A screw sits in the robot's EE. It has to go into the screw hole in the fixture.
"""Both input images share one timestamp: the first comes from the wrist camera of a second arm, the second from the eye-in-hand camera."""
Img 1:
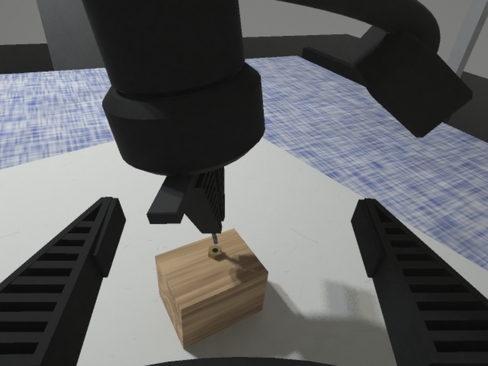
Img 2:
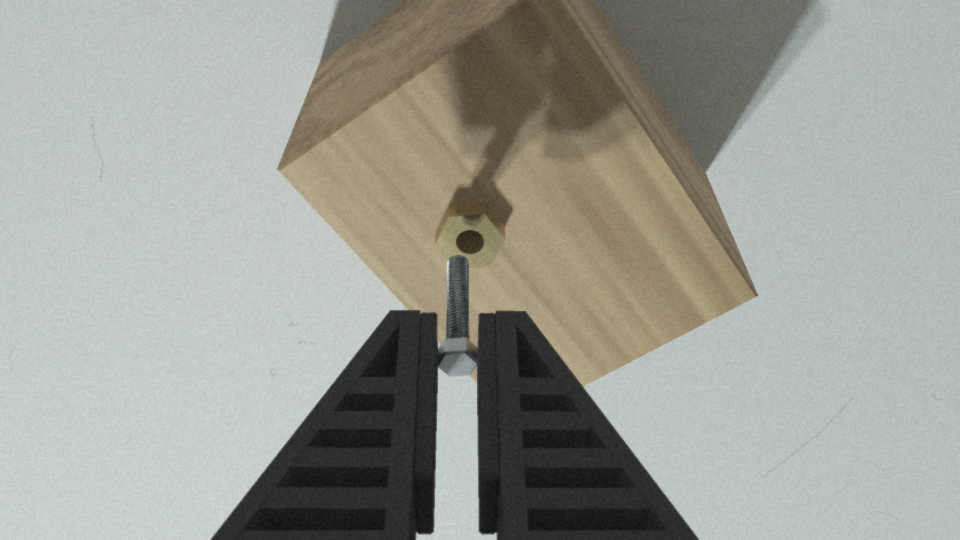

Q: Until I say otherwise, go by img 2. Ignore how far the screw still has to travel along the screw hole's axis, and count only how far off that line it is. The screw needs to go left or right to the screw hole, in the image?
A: Right

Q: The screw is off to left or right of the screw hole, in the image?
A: Left

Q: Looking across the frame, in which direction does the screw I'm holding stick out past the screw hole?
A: To the left.

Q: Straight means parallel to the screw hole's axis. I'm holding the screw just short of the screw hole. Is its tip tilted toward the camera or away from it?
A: Toward the camera.
